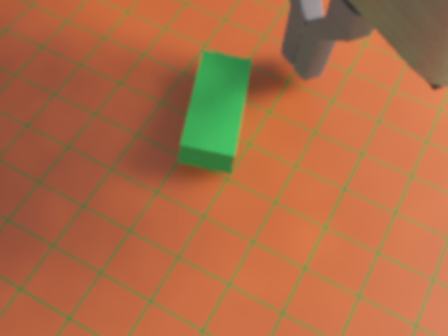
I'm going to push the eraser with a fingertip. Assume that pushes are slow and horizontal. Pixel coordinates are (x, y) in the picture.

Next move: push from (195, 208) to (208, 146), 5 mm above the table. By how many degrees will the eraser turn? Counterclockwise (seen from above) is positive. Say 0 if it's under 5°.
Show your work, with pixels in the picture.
In the picture, it goes mostly up.
The center of mass is at (216, 109).
The push's line passes through the center of mass.
Pushing up, through the center of mass, slides it with almost no turn.
Answer: 0
